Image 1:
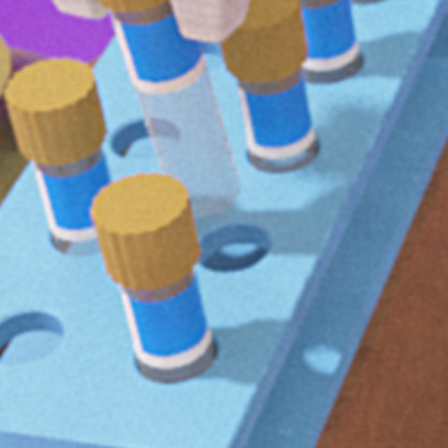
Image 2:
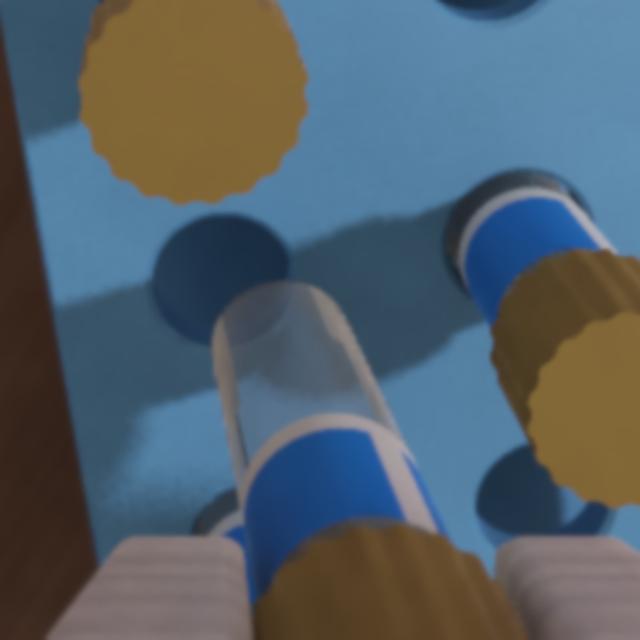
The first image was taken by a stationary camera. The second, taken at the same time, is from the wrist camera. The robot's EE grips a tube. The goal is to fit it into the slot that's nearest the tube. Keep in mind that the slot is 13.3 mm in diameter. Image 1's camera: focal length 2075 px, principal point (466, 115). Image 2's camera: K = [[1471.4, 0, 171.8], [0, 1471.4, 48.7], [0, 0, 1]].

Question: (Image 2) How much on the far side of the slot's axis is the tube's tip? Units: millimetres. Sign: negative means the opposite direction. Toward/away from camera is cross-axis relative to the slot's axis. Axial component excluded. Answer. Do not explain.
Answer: +2.7

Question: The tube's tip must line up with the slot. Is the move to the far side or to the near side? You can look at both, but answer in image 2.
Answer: near side

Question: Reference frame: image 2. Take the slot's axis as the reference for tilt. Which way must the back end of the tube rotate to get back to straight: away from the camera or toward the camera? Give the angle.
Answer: Away from the camera, 4°

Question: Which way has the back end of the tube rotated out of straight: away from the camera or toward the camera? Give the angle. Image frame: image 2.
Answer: Toward the camera, 4°

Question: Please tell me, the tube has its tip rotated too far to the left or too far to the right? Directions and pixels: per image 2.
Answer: Too far to the left.

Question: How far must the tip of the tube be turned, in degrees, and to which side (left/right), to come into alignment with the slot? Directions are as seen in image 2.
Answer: 2 degrees, right
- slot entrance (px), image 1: (232, 246)
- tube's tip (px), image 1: (207, 195)
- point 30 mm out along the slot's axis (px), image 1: (204, 111)
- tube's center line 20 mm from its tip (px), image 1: (180, 110)
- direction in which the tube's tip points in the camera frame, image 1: [0.14, 0.75, 0.64]
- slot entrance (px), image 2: (223, 284)
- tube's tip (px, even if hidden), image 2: (280, 344)
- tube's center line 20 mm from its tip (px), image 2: (312, 443)
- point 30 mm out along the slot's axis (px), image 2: (246, 446)
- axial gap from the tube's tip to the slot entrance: 9.0 mm
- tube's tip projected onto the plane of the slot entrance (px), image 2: (271, 303)
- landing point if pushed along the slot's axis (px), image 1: (215, 234)

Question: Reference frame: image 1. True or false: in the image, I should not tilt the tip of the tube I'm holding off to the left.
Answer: False

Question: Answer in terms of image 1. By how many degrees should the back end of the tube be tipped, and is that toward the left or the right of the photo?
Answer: 4°, toward the right.
